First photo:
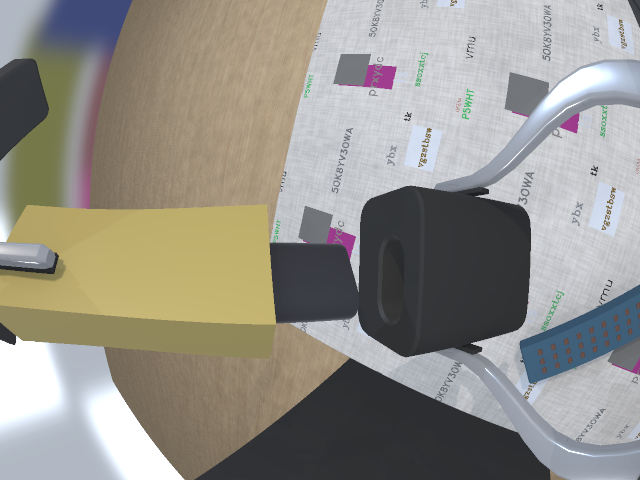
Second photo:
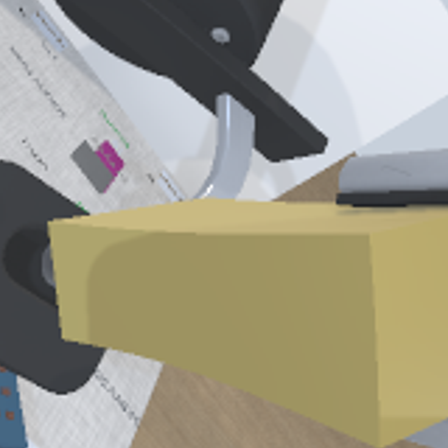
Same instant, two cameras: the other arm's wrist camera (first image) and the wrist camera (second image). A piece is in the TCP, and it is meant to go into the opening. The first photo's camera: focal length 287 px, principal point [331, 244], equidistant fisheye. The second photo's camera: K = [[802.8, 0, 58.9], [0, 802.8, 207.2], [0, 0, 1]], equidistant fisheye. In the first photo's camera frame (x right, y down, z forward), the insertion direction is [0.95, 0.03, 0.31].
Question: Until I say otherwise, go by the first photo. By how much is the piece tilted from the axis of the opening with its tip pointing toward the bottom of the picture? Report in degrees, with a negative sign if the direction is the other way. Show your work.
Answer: Tip at [346, 279]
50 mm back along its center line: [149, 279]
If it were straight, that would be at [149, 277]
The difference has a component of 2.0 px toward the bottom of the picture
At about 4.16 px/mm, that's 2.0 / 4.16 = 0.5 mm
Its tail end leans asin(0.5 / 50) = 1° that way, so its tip points toward the top of the picture
So: -1
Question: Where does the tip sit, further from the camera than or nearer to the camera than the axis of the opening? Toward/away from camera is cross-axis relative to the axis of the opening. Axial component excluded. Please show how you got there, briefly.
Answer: The first photo: tip at [346, 279], opening at [389, 280]
The second photo: tip at [88, 258], opening at [54, 271]
Let g be the gap along the axis, d the offset away from the first photo's camera, and s the offset downward in the first photo
s ≈ -0.4 mm
In the first photo it looks 11.2 mm out along the axis: 0.87 g + 0.5 d = 11.2
In the second photo it looks -3.6 mm across the axis (down is positive): 0.96 d + 0.27 s = -3.6
Solving: g = 15.0 mm, d = -3.6 mm
So: nearer
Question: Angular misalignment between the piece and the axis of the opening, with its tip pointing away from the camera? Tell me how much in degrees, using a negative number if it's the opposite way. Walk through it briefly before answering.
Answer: If it were straight, the piece would be seen about 69° from end-on
It's seen about 69° from end-on
Its tail end leans 69 - 69 = 0°
So: 0
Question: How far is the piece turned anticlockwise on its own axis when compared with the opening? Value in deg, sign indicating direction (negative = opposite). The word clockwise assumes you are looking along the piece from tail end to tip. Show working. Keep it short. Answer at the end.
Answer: Across its tip, its midline runs from [338, 249] to [355, 314]
Matched to the opening, that would run from [347, 240] to [345, 317]
So it's rolled about 40° anticlockwise
So: 40
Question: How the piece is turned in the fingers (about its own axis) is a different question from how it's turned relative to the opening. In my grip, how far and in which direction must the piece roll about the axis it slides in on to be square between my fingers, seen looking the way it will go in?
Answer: 10° clockwise
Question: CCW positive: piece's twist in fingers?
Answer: +10°
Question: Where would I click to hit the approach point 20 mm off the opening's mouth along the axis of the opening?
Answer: [324, 281]
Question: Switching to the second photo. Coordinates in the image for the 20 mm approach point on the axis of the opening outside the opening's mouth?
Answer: [94, 277]
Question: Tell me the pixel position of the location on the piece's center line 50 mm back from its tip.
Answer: [234, 277]
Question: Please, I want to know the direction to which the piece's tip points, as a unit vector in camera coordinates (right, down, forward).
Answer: [-0.40, 0.00, 0.92]
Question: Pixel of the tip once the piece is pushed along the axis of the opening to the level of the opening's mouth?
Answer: [59, 255]
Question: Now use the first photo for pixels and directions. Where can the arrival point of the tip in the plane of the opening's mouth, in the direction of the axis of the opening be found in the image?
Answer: [396, 278]
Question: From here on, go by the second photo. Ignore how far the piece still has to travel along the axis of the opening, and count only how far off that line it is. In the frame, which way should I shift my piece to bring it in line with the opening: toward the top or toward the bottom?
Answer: bottom
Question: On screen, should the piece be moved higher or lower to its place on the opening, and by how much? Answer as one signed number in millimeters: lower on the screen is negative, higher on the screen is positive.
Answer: -3.6 mm
